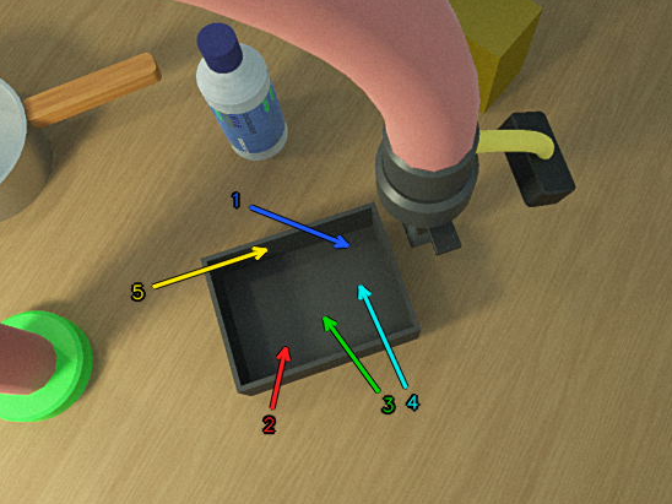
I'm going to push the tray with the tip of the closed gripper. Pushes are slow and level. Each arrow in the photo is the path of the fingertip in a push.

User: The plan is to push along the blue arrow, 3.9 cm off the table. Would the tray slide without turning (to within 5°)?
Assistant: No
